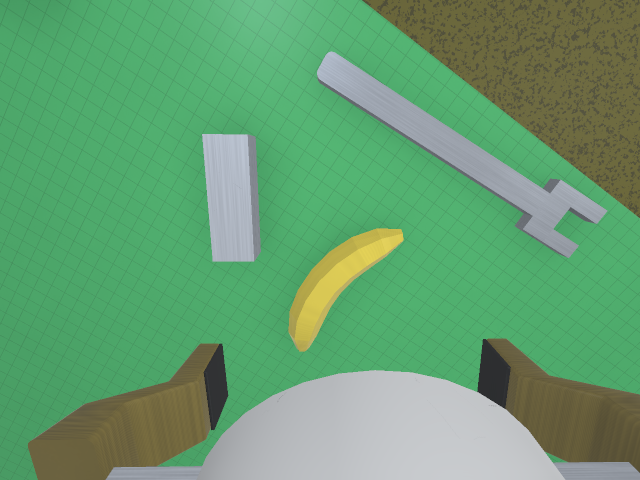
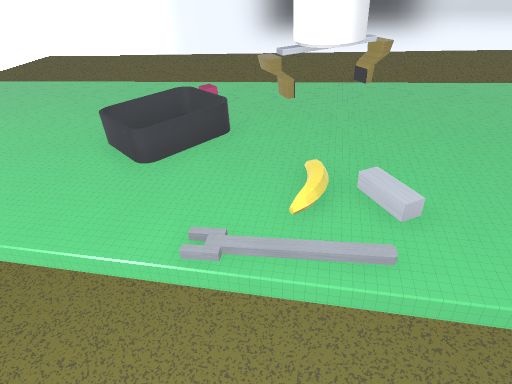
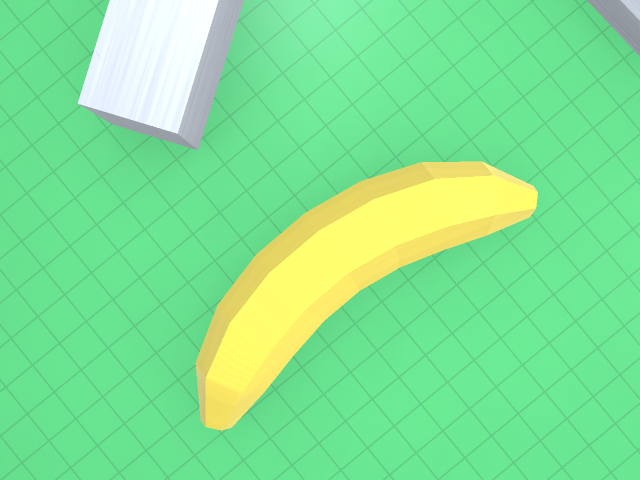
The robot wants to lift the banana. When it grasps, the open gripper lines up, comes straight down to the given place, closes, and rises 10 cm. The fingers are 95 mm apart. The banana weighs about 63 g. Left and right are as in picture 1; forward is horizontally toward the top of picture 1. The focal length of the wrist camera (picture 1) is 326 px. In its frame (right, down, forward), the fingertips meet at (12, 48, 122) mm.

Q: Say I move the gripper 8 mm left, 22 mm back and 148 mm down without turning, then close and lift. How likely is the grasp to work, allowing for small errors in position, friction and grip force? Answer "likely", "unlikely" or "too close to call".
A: likely
